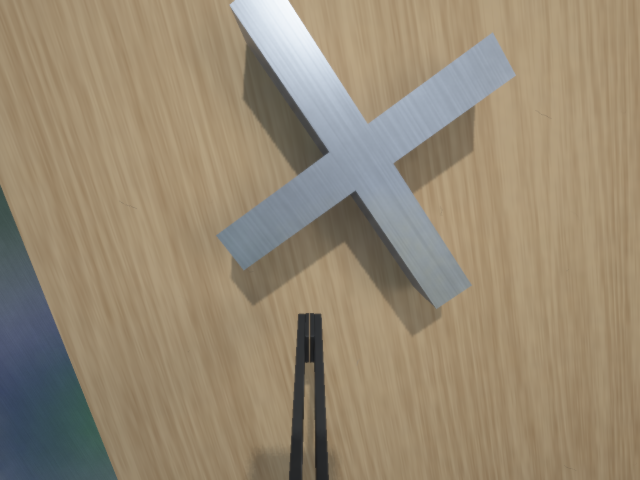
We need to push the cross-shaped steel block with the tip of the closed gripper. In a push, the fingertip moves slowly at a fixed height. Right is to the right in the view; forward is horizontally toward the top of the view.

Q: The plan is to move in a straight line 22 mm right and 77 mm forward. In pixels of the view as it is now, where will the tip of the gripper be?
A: (362, 150)

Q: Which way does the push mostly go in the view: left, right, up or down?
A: up

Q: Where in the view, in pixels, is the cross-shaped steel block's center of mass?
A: (356, 161)

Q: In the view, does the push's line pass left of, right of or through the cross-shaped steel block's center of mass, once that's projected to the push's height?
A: Through it

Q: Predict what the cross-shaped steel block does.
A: It slides along with almost no turn.

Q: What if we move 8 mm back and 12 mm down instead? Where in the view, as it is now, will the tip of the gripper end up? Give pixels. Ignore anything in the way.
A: (309, 330)

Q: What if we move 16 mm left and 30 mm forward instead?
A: (273, 262)

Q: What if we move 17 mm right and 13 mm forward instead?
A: (347, 298)

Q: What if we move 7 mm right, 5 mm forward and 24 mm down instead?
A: (322, 296)

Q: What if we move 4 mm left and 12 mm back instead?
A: (301, 350)

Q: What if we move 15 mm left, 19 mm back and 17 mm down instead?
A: (281, 345)
